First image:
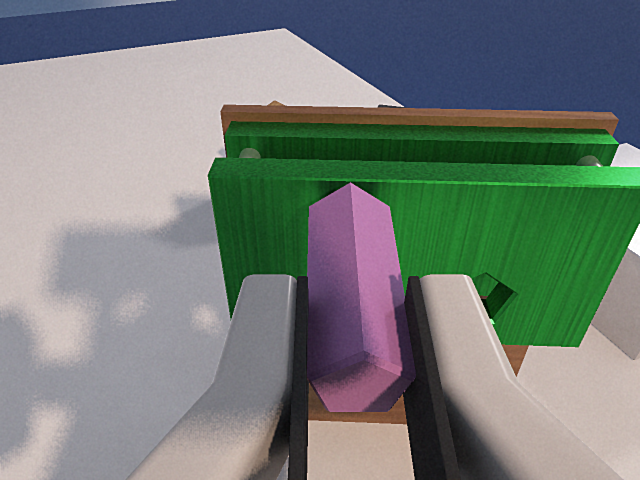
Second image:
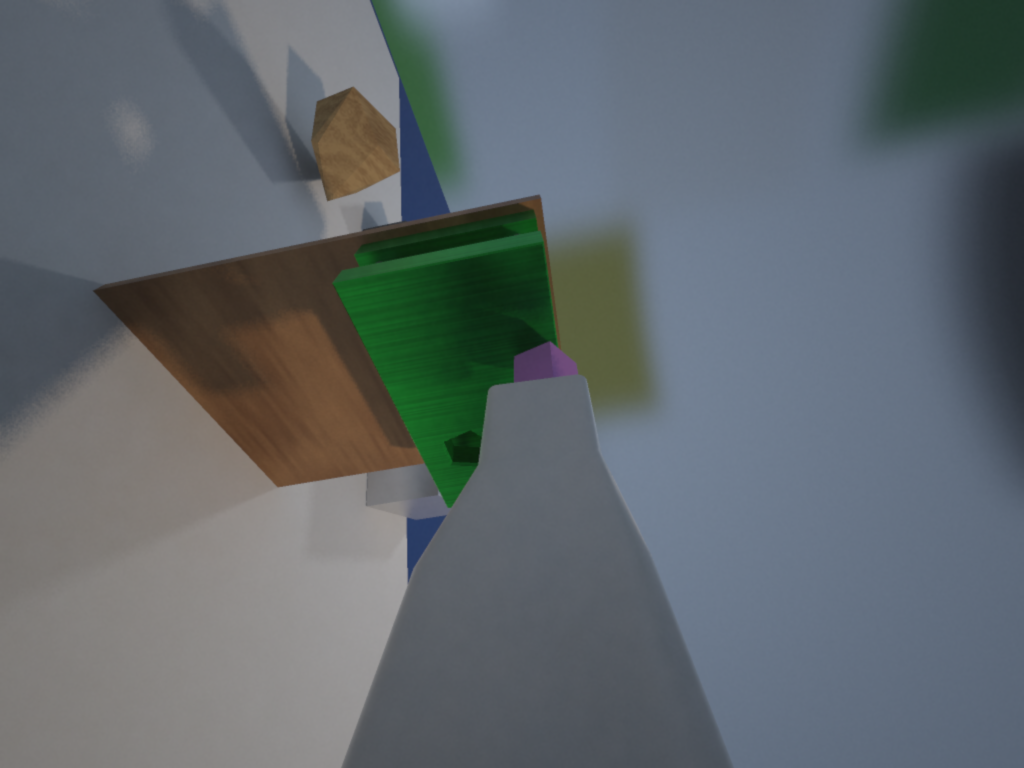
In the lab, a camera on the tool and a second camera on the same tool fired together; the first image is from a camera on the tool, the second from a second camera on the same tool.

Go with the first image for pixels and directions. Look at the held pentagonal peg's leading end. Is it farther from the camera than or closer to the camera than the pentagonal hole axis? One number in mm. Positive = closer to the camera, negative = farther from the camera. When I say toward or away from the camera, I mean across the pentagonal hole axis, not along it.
35.4
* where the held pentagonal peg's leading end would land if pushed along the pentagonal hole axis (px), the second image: x=541, y=353

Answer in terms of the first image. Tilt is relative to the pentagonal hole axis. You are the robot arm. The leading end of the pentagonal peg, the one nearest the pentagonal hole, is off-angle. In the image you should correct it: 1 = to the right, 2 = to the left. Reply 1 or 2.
1
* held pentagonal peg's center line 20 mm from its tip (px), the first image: x=353, y=288

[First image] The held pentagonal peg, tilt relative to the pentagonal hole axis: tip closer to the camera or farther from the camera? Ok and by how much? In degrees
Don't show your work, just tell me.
4° closer

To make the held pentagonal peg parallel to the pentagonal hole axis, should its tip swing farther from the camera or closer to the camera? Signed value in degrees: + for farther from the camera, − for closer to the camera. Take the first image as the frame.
4
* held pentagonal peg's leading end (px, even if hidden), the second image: x=543, y=365
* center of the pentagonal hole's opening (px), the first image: x=477, y=301

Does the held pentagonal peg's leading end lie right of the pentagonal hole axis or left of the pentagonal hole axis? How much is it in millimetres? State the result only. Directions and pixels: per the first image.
24.0 mm left

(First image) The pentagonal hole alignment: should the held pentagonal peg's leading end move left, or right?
right
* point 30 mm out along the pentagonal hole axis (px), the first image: x=510, y=412
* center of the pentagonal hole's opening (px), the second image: x=468, y=450
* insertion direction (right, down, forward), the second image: [-0.06, -0.62, 0.78]
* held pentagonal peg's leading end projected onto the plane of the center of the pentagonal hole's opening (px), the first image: x=348, y=199
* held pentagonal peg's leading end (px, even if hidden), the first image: x=348, y=214
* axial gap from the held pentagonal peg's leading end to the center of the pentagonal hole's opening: 5.5 mm
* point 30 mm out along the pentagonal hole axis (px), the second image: x=463, y=537
